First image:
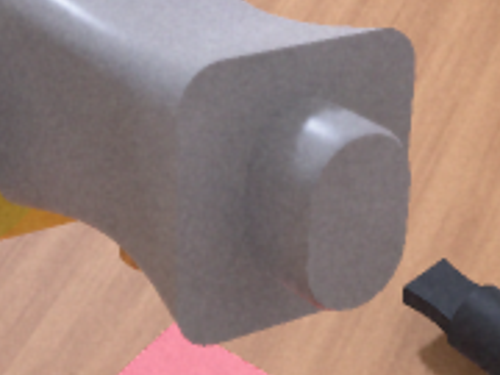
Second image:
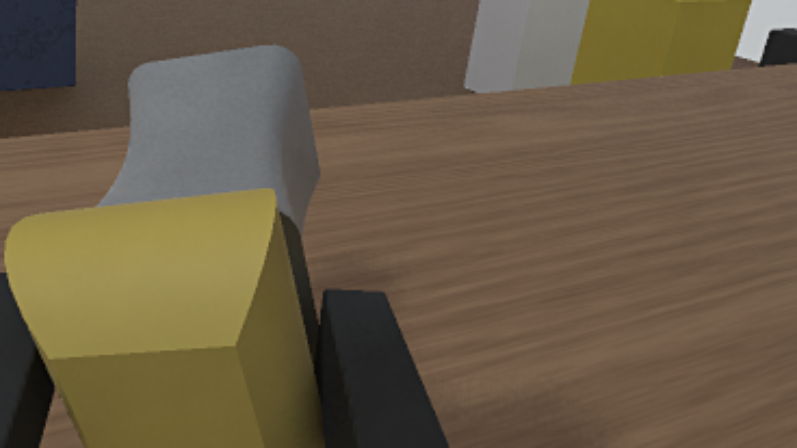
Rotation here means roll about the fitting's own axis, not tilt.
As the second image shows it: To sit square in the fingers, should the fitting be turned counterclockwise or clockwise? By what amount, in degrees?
Clockwise, 15°
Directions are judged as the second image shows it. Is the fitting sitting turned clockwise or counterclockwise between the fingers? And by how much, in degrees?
Counterclockwise, 15°
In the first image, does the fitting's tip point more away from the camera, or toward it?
Toward
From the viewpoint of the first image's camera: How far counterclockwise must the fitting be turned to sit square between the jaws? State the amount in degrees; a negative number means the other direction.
15
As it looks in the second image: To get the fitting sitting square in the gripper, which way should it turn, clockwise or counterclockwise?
Clockwise
